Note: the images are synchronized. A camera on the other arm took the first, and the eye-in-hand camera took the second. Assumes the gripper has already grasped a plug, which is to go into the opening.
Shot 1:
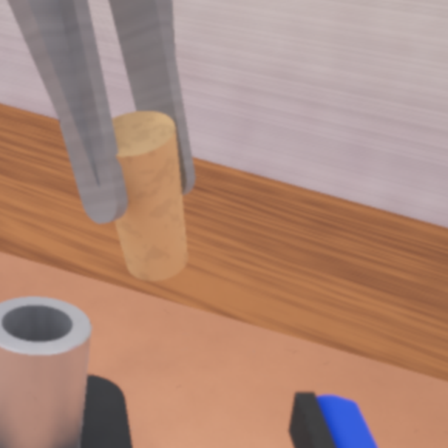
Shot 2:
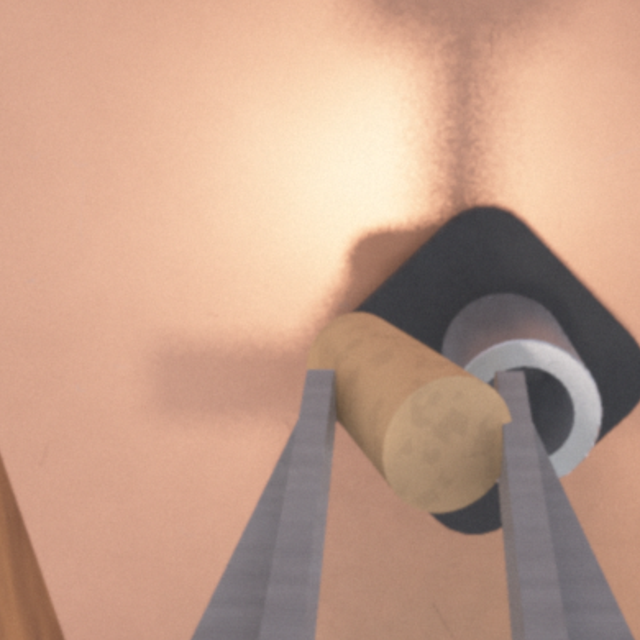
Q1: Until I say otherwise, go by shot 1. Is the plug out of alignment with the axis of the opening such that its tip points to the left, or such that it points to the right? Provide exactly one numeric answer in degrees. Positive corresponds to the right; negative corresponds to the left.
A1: 15.7

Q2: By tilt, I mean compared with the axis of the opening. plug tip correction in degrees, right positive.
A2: -15.7

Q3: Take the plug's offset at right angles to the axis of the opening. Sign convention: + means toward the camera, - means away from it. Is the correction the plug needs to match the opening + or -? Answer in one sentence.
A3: The correction is +.

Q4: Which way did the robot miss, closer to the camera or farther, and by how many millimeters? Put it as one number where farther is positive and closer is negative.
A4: +15.4 mm

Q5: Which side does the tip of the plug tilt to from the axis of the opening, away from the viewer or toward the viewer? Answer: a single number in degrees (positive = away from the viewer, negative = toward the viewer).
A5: 16.5

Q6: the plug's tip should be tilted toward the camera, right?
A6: yes
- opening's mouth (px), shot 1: [37, 322]
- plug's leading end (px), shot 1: [157, 259]
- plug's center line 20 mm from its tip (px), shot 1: [145, 199]
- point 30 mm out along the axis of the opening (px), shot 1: [42, 213]
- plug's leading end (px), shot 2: [354, 360]
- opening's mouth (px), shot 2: [524, 414]
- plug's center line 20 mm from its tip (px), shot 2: [397, 398]
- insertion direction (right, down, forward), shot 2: [0.02, -0.12, 0.99]
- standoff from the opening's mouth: 1.40 cm
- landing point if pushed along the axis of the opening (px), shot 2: [359, 340]
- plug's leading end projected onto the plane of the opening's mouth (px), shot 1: [150, 304]
